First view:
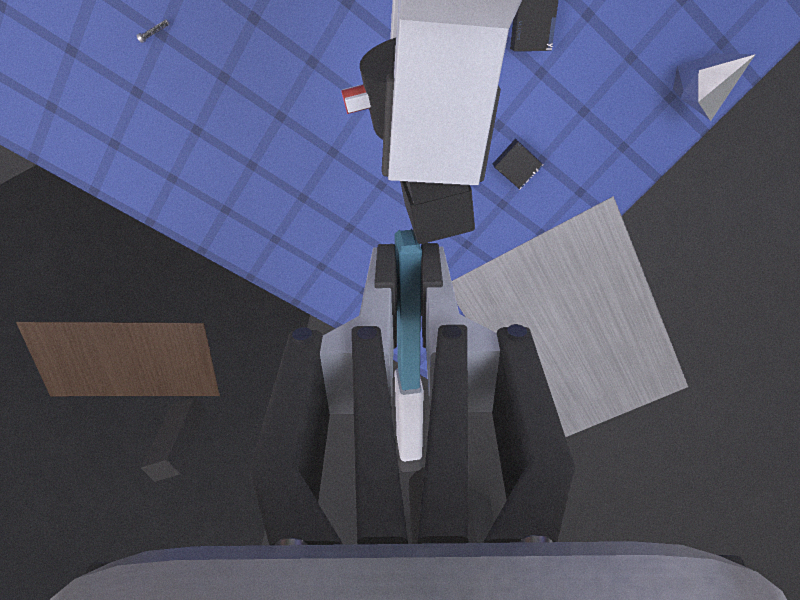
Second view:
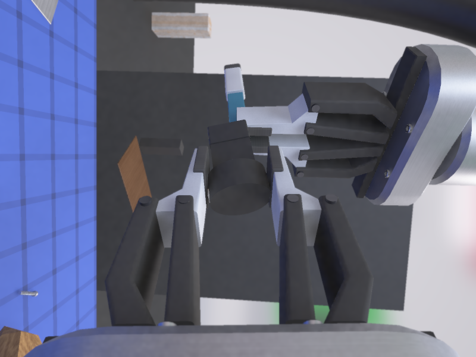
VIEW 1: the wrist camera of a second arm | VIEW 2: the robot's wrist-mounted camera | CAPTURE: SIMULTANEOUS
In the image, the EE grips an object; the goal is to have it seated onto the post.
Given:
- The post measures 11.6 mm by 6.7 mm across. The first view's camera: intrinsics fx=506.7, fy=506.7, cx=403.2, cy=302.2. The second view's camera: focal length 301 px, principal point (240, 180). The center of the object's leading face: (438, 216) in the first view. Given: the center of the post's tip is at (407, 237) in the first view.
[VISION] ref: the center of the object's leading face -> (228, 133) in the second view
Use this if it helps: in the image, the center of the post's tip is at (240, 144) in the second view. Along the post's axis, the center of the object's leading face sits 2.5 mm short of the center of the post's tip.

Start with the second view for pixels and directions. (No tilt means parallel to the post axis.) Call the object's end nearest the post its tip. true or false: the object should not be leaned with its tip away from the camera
false
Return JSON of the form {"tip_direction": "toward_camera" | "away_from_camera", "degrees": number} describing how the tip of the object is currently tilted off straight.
{"tip_direction": "toward_camera", "degrees": 10}
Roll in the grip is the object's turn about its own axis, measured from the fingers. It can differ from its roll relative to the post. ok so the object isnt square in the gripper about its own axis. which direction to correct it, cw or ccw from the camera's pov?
cw
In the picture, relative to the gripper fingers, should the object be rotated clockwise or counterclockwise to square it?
It should be rotated clockwise.
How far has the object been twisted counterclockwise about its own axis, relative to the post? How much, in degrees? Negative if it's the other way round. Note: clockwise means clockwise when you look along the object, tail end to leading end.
+2
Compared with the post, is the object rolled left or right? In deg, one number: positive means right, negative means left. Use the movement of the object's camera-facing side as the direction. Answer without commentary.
-2
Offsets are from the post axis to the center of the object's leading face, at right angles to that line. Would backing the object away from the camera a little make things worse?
No
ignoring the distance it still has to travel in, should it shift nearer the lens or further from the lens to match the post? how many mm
further from the lens, 10 mm
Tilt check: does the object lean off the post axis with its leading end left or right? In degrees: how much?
left, 5°
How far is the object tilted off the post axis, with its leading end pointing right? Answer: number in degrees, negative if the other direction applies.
-5
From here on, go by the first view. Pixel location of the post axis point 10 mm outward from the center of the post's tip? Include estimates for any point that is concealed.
(407, 207)
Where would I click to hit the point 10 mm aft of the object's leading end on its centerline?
(434, 188)
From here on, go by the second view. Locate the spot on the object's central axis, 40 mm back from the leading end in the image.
(238, 188)
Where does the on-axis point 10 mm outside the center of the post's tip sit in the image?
(241, 154)
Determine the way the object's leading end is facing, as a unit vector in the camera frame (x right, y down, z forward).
[-0.15, -0.78, 0.61]
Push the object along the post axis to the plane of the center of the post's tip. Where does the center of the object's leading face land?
(228, 131)
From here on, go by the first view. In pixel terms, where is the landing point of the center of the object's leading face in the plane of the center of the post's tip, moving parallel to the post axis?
(438, 223)
